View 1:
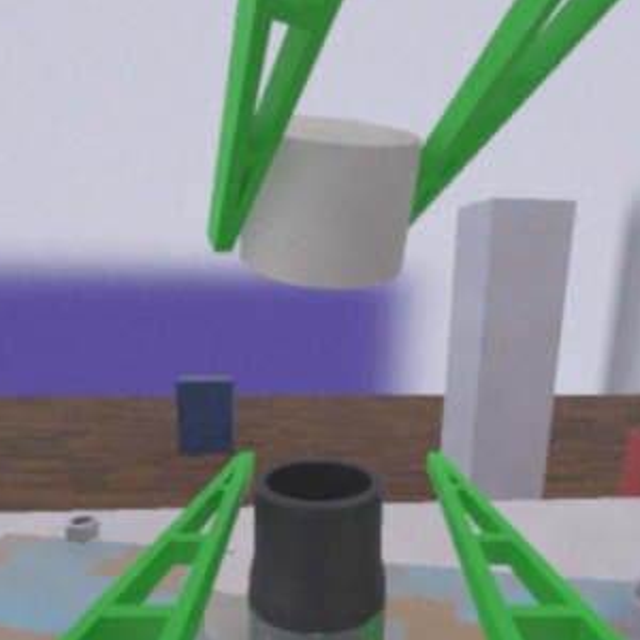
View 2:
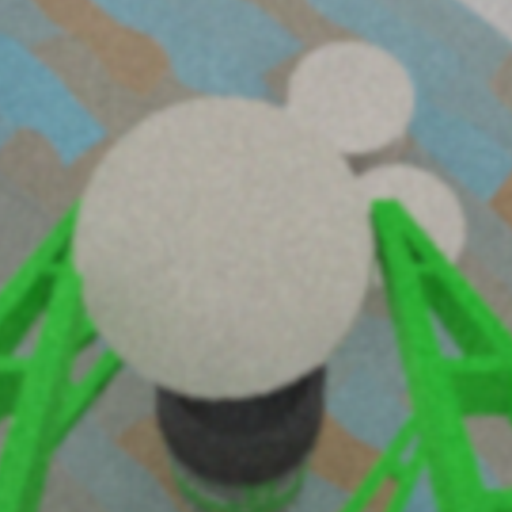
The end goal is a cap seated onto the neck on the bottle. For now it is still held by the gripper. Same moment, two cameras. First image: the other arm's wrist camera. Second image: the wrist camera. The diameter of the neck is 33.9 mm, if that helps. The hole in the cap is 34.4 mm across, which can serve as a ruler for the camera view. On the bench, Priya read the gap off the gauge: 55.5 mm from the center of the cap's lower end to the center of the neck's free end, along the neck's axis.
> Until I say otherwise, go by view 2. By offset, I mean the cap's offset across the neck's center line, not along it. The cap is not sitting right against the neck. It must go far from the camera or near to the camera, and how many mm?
Near to the camera, by 1.8 mm.
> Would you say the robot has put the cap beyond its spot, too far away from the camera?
Yes
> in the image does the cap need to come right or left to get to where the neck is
left
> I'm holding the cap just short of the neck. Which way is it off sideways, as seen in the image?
Right.
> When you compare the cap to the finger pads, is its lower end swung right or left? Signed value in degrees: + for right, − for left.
8
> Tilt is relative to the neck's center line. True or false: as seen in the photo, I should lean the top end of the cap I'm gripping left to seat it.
False
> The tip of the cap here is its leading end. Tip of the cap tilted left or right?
Right
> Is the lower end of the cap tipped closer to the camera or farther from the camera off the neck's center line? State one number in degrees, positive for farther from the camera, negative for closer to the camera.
18
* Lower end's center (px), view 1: (321, 258)
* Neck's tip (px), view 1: (318, 479)
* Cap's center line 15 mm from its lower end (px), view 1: (326, 193)
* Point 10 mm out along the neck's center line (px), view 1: (319, 442)
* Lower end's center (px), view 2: (248, 258)
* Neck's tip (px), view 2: (240, 366)
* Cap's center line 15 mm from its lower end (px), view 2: (234, 252)
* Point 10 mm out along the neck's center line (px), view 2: (240, 352)
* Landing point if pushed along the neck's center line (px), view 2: (246, 357)
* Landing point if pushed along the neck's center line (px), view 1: (318, 476)
